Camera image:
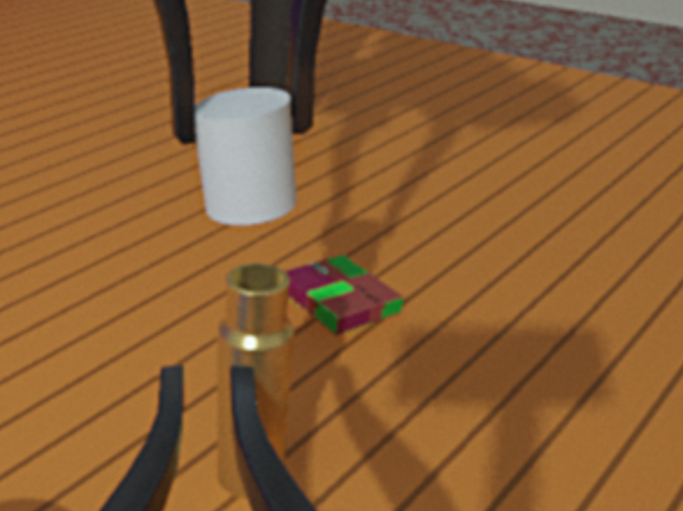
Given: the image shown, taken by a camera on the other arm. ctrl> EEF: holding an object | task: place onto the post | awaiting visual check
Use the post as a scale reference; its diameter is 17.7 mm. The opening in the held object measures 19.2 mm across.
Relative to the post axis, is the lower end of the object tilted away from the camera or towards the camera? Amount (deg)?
towards, 2°
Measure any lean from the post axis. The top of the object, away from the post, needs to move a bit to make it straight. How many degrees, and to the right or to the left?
7° to the right
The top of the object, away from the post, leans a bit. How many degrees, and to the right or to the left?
7° to the left
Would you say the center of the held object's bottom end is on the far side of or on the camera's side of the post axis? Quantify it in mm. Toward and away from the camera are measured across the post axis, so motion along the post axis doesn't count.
camera's side, 1 mm
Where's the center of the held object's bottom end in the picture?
[251, 205]
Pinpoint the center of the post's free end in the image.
[257, 277]
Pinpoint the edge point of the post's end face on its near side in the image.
[257, 294]
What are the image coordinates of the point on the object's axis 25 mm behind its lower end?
[241, 110]
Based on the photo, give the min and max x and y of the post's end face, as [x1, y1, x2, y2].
[226, 262, 289, 294]
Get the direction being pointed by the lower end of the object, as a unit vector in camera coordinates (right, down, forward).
[0.13, 0.81, 0.57]
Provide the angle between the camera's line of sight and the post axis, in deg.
60°
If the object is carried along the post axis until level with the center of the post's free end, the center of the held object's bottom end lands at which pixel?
[249, 278]
